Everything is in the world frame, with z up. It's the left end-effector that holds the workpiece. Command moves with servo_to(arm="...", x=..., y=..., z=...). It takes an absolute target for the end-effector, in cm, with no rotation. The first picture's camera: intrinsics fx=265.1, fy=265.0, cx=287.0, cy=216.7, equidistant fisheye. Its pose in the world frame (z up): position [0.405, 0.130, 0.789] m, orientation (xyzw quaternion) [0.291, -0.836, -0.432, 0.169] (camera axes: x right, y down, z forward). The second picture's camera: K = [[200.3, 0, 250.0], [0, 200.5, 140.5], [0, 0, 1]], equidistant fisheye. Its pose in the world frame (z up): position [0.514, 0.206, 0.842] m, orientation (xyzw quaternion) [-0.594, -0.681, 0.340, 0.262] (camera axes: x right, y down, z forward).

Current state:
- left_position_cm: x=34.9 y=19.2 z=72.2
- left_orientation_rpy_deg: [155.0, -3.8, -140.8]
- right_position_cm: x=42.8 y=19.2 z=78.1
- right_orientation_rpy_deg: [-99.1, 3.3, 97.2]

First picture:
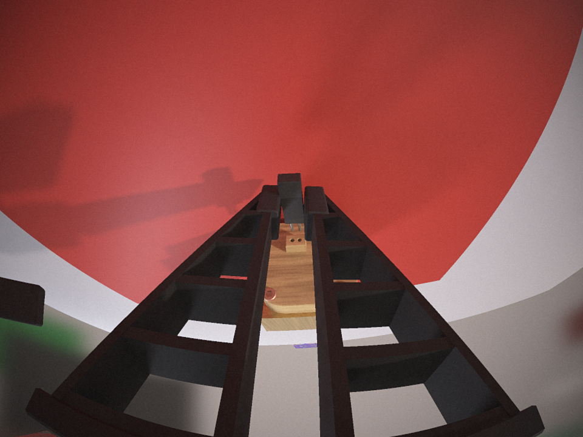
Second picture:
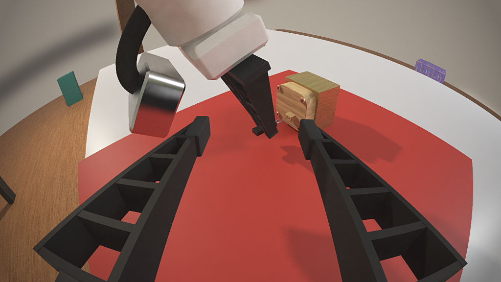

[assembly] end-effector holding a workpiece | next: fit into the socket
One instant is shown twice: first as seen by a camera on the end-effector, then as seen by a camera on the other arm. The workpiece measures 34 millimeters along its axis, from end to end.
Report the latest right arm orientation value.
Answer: [-99.1, 3.3, 97.2]
